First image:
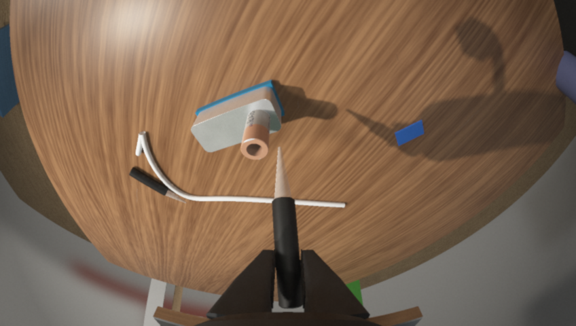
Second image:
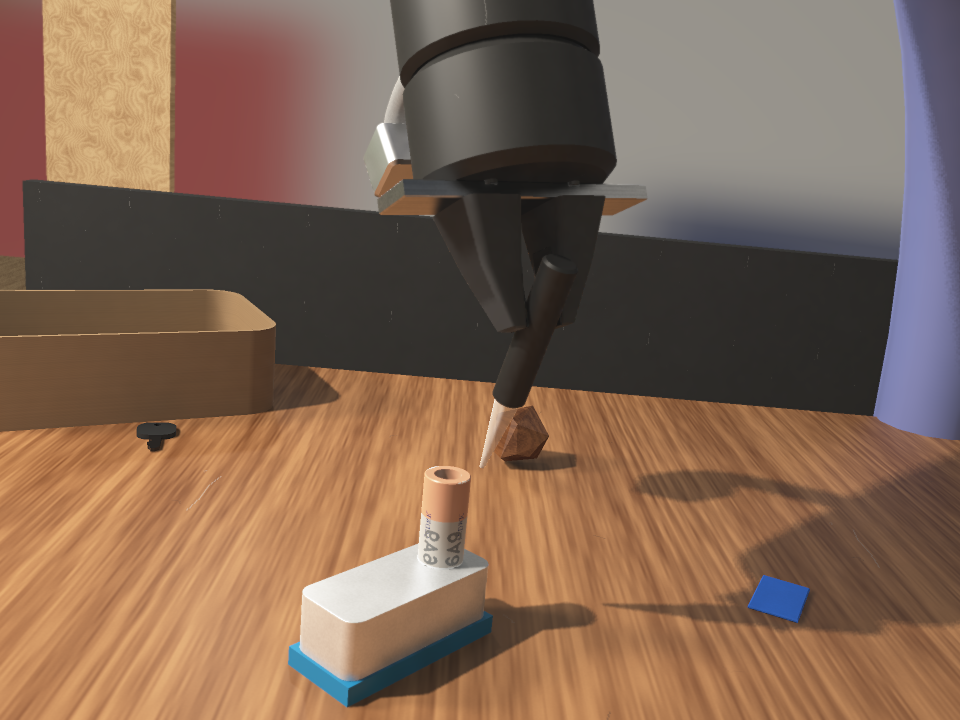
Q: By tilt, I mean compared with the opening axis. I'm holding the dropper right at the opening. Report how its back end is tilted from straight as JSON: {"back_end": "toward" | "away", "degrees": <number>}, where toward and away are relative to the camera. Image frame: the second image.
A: {"back_end": "toward", "degrees": 16}

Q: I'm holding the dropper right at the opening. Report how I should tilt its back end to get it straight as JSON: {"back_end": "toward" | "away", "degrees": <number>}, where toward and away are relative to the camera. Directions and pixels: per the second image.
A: {"back_end": "away", "degrees": 16}

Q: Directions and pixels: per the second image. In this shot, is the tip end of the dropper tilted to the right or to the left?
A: It's tilted to the left.

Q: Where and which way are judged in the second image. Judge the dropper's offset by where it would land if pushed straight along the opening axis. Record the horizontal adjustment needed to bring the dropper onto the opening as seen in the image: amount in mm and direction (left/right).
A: 12.7 mm left

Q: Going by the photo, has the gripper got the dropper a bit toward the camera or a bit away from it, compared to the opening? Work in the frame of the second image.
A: A bit away from the camera, 9.7 mm.
